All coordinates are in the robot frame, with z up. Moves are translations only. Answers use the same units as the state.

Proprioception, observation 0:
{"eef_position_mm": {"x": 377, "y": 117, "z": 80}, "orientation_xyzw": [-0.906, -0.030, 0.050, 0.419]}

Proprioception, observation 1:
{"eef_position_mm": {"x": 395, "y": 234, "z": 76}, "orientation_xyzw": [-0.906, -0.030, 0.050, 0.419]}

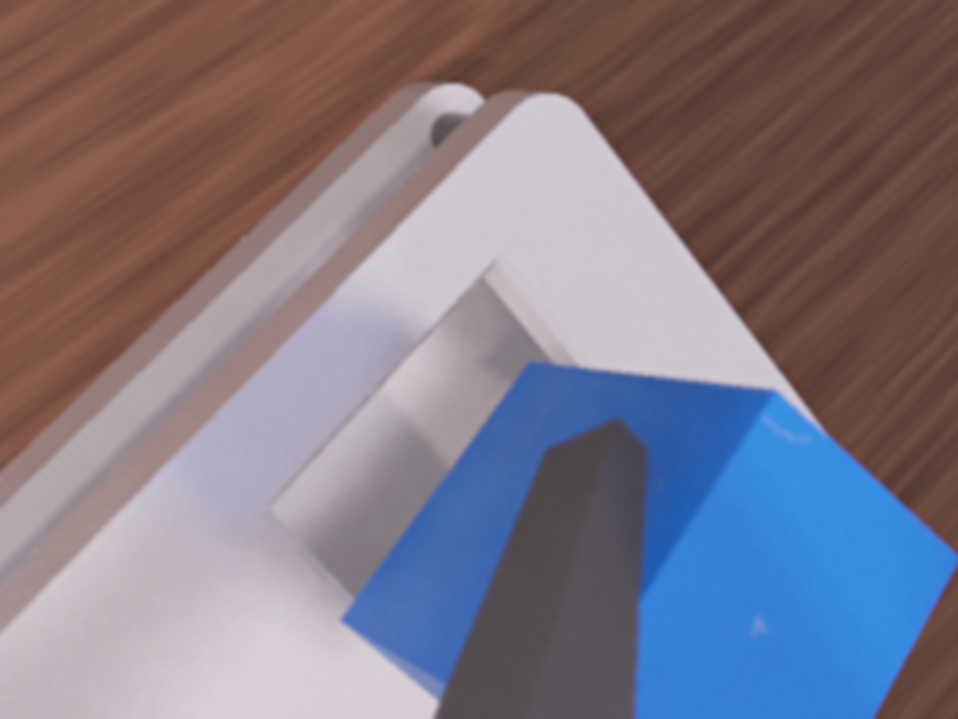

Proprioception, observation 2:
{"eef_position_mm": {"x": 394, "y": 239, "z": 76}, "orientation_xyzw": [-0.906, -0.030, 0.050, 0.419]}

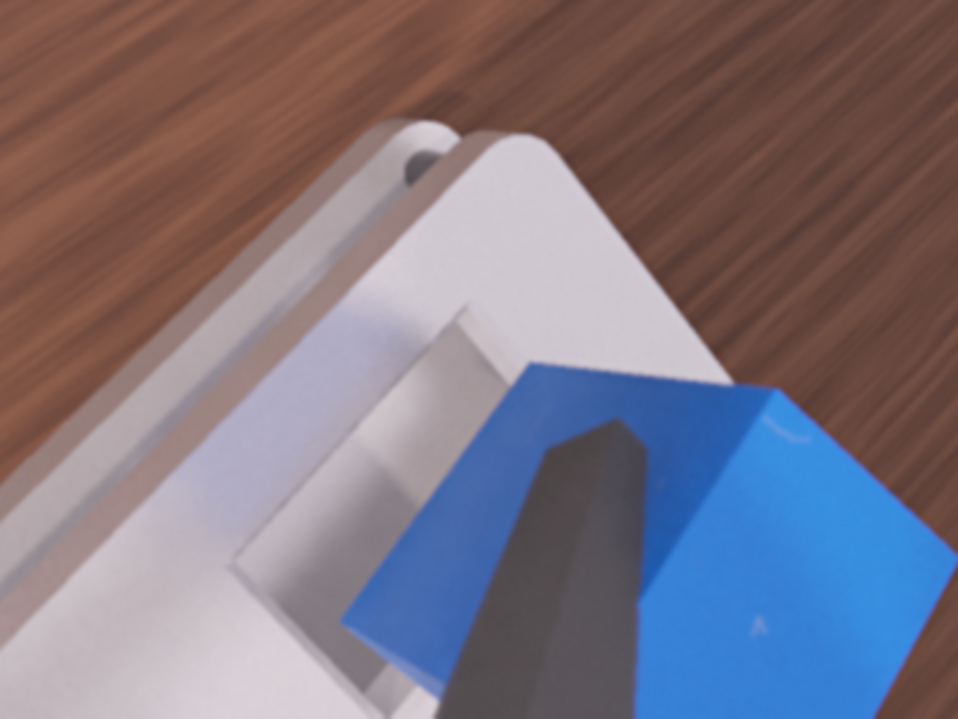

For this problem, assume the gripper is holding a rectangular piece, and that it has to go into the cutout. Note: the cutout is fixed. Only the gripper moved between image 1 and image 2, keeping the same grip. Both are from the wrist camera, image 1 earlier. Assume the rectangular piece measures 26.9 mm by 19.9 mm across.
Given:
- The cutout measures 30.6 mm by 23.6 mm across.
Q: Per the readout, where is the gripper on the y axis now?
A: 239 mm
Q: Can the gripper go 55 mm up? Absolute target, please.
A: {"x": 394, "y": 239, "z": 131}
